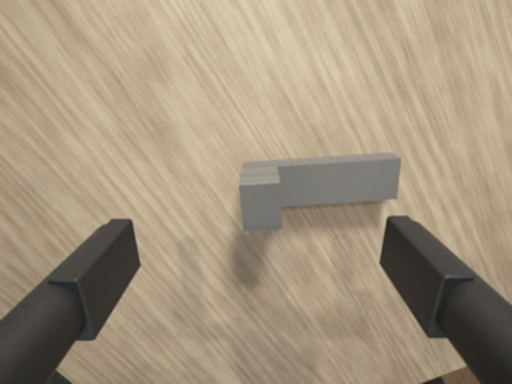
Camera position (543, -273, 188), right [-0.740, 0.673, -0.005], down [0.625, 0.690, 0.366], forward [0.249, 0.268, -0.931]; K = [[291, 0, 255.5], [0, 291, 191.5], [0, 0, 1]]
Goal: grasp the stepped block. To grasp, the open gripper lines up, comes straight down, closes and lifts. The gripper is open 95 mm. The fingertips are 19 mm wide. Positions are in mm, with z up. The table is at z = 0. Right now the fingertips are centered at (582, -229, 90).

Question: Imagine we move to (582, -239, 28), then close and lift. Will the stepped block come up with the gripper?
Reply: Yes

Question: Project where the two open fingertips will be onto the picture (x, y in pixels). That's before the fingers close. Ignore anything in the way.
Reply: (166, 174) and (331, 172)

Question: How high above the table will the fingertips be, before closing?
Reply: 28 mm

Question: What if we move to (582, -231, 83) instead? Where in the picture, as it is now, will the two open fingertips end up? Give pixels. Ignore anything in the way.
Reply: (140, 231) and (373, 229)

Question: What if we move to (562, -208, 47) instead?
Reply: (224, 202) and (404, 200)

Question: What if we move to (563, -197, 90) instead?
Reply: (231, 266) and (469, 263)

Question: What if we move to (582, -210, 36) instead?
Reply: (199, 215) and (363, 214)

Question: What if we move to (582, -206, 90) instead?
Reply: (180, 278) and (413, 276)

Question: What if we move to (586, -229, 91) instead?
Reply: (130, 249) and (376, 247)

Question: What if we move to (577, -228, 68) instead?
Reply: (164, 213) and (374, 211)
